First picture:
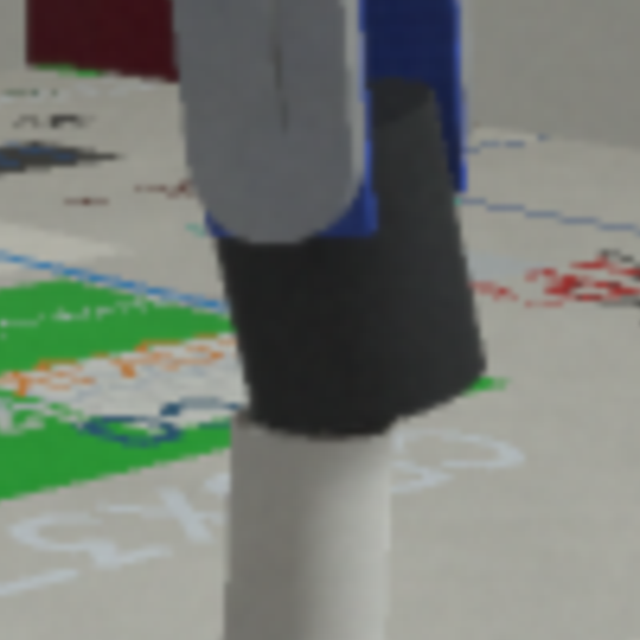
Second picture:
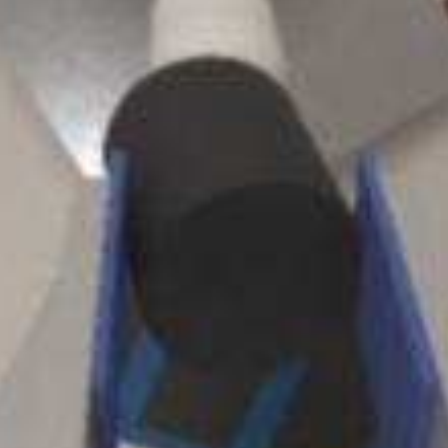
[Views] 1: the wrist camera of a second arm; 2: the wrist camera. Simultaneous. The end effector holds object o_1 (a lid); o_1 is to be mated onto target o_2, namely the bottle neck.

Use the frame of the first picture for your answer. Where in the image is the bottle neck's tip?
(312, 416)
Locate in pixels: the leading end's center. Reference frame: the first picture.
(367, 387)
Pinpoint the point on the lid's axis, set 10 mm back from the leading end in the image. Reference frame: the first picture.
(342, 266)
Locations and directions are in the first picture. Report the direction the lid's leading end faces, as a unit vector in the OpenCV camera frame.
[0.24, 0.93, 0.27]
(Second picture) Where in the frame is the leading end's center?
(201, 145)
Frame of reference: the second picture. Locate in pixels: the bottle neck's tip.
(225, 171)
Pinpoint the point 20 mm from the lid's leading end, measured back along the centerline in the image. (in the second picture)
(250, 268)
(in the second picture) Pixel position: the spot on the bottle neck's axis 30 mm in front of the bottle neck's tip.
(238, 314)
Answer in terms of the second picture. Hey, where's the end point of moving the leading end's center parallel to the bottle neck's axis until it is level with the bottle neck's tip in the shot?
(200, 137)
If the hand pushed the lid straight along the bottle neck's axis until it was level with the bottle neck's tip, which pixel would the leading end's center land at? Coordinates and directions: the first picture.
(365, 416)
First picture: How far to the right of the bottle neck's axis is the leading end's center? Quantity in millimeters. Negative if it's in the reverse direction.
4
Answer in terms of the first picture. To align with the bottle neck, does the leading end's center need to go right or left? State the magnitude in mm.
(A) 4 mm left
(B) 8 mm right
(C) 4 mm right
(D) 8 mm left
A
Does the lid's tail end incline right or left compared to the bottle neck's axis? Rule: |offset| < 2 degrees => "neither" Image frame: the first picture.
Left
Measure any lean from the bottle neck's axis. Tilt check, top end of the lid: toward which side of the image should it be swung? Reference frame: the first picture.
Right
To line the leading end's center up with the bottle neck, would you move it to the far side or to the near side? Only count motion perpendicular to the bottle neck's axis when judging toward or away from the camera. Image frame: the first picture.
Near side
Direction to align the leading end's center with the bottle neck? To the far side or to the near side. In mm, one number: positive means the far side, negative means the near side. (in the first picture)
-1
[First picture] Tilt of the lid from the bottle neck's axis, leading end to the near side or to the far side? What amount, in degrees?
Far side, 6.2 degrees
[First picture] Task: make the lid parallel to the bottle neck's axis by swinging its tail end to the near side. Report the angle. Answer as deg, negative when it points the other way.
-6.2
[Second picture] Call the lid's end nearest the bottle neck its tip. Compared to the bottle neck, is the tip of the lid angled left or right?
Left.
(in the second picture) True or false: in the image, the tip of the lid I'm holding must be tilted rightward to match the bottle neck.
True
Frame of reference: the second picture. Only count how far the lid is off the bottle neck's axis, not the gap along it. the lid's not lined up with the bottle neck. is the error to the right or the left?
to the left
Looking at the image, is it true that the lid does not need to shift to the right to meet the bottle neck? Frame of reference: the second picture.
No
